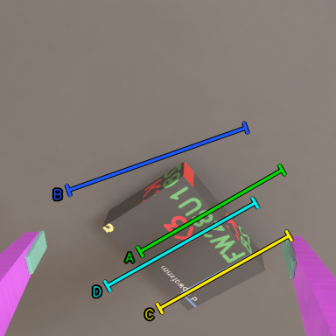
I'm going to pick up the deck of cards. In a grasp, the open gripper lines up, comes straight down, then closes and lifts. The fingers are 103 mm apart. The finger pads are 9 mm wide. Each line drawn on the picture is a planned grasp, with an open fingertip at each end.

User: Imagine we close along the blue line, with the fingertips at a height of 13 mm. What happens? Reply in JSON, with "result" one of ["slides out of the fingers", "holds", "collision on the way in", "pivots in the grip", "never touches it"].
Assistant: {"result": "never touches it"}
